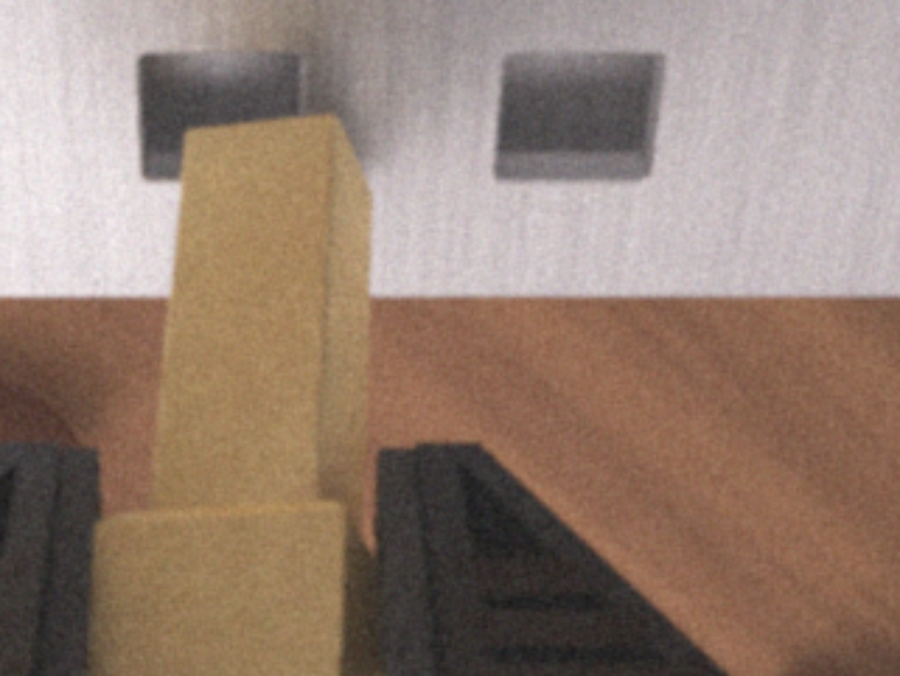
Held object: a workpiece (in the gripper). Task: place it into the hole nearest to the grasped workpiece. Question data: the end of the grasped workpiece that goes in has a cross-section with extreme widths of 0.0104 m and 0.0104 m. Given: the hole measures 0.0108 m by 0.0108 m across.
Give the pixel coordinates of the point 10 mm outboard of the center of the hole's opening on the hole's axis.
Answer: (219, 216)
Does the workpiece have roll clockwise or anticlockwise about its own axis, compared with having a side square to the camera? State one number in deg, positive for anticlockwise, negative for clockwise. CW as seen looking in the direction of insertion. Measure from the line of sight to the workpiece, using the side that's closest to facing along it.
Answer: 18
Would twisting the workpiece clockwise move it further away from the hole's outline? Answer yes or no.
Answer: No
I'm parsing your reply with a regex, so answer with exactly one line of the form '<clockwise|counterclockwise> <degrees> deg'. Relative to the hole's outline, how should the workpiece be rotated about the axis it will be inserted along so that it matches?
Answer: clockwise 16 deg
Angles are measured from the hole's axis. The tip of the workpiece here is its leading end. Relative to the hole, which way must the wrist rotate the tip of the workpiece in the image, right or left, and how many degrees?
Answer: Left, 4 degrees
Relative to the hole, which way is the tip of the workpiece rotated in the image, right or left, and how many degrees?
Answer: Right, 4 degrees
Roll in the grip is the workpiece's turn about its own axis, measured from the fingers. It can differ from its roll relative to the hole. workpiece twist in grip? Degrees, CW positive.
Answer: -17°
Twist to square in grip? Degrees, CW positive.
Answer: +17°
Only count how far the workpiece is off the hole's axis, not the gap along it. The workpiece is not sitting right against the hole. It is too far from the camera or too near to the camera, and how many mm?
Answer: Too far from the camera, by 1.9 mm.
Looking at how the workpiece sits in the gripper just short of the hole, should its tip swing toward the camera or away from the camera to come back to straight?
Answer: Its tip should swing 18° away from the camera.
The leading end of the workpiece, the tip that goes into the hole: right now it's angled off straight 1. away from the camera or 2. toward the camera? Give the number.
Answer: 2
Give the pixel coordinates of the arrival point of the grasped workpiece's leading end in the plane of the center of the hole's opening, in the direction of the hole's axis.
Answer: (280, 141)
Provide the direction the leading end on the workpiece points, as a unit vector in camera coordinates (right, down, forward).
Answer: [0.07, -0.77, 0.63]
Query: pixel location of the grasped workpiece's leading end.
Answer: (280, 163)
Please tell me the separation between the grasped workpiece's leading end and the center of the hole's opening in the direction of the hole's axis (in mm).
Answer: 2.3 mm
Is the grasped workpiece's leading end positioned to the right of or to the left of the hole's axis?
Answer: right
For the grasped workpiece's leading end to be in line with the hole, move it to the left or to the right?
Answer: left
